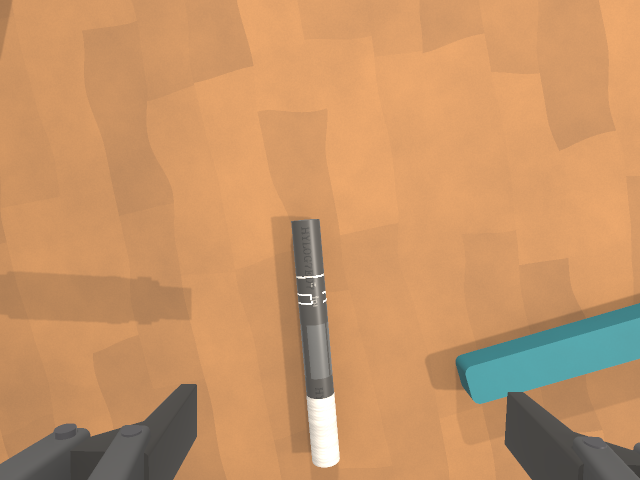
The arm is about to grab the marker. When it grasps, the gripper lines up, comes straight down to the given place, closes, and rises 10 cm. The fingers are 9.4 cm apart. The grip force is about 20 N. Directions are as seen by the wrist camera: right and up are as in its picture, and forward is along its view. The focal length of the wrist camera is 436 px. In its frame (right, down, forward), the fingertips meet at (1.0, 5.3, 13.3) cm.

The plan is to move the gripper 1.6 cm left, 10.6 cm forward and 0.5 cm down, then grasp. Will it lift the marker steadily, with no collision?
No

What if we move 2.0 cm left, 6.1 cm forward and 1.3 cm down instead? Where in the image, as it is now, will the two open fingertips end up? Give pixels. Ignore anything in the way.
(190, 386) and (401, 391)

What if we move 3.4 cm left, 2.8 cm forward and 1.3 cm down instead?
(126, 416) and (380, 422)
